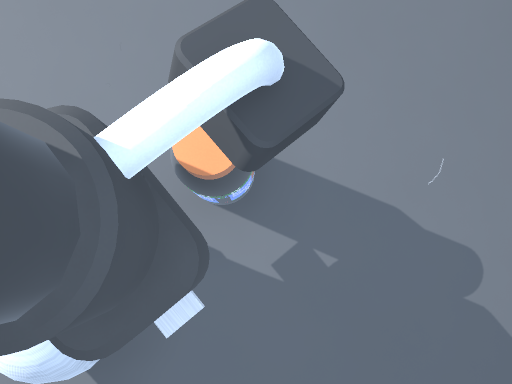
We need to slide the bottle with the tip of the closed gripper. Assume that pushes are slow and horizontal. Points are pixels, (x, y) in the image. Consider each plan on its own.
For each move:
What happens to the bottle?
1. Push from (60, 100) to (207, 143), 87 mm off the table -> It starts to tip over.
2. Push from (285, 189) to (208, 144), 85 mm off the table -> It starts to tip over.
